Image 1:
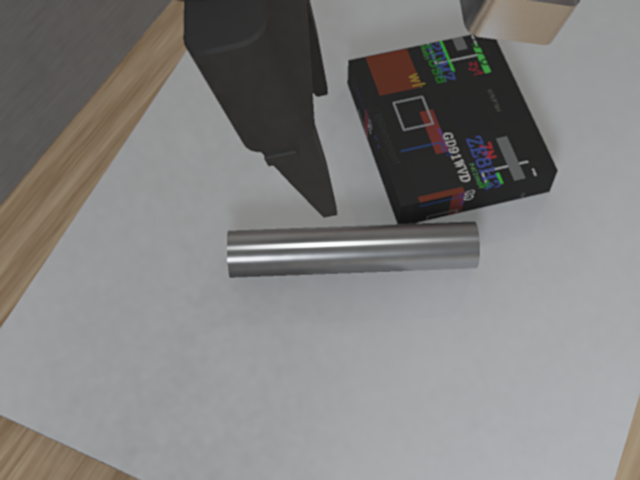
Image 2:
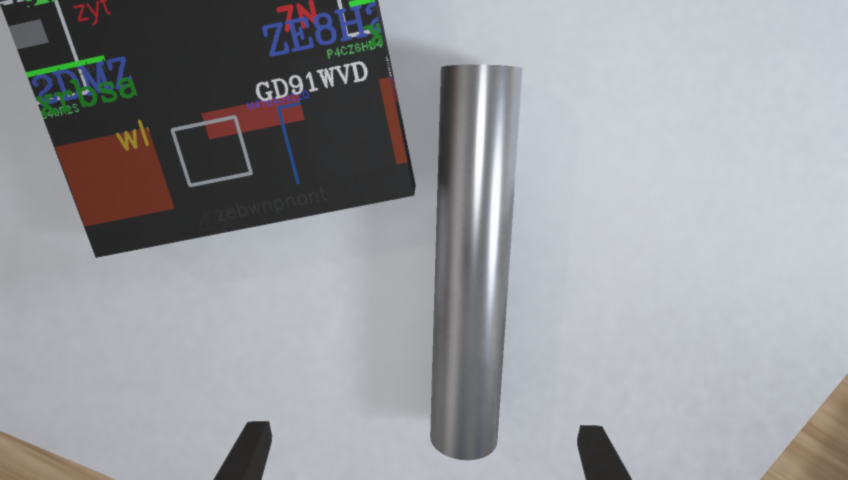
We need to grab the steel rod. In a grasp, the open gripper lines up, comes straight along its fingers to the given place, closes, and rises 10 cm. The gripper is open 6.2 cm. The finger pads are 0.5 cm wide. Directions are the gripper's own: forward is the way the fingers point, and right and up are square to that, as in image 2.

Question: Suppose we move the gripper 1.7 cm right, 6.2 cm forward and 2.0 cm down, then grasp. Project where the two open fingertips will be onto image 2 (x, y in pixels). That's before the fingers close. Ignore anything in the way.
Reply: (381, 315) and (570, 317)

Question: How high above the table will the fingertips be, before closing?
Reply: 1.2 cm

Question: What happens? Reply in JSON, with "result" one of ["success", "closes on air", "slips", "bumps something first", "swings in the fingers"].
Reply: {"result": "success"}
